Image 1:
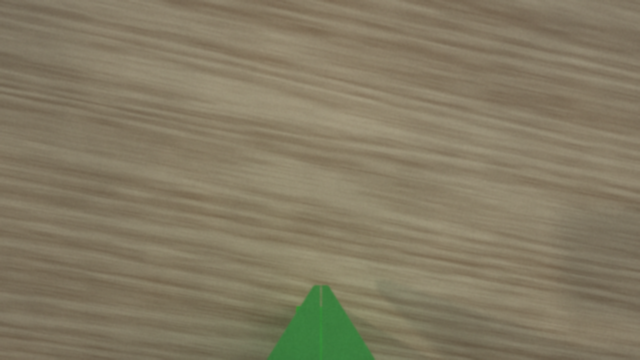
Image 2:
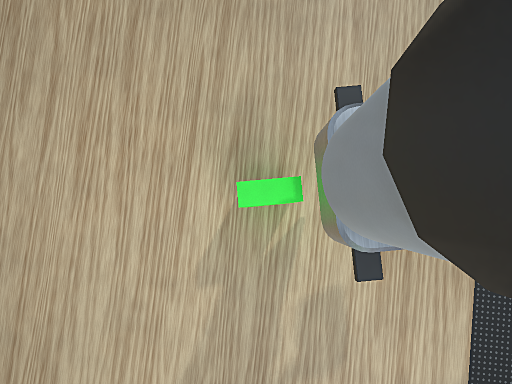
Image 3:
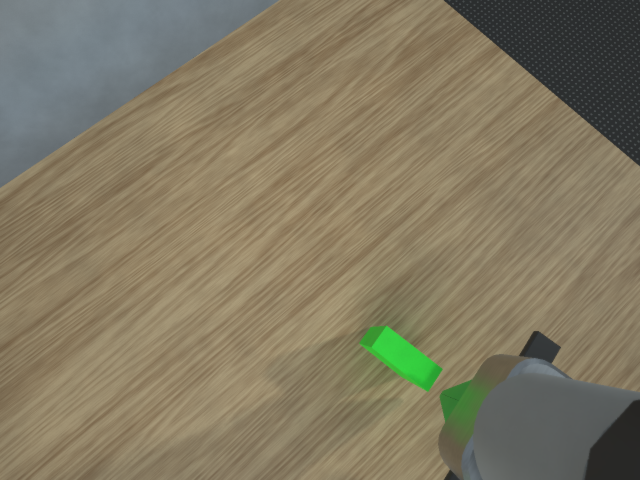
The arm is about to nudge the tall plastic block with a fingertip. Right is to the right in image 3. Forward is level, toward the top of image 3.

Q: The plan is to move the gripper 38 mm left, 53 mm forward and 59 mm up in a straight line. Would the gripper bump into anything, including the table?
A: Yes
